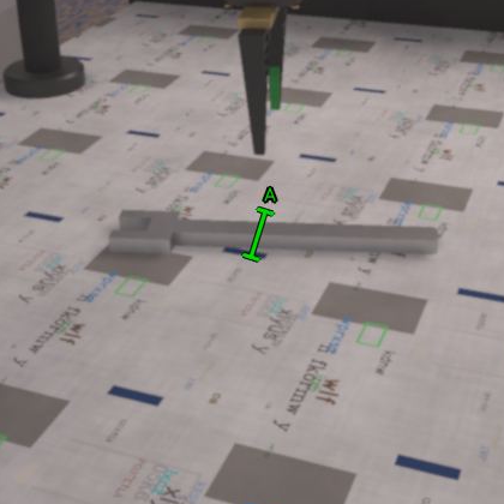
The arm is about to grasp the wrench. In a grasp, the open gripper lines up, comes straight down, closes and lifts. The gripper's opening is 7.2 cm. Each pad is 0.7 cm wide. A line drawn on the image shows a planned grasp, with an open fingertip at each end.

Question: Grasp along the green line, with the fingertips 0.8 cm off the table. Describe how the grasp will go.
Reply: It's held firmly, and lifts cleanly.
